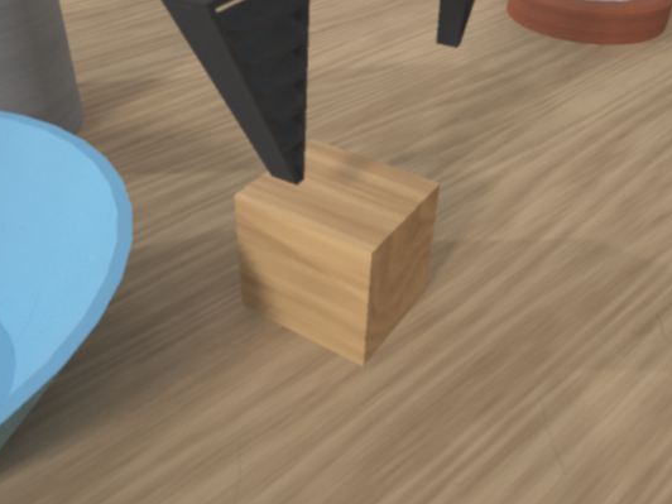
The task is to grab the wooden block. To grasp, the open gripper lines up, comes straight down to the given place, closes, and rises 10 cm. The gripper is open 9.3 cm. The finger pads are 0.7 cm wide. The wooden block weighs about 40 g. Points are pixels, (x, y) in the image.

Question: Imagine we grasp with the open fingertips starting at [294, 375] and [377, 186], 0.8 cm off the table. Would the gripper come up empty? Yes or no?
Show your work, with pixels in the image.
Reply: Way in: clear.
The fingers overlap it by 3.3 cm from their tips.
Width at the pads: 4.0 cm
Once gripped, the pads press on it about 15° from head-on.
Weight: about 40 g
Center of mass: [336, 247], 0.1 cm horizontally from the middle of where it's gripped
The pads can hold that.
Answer: No
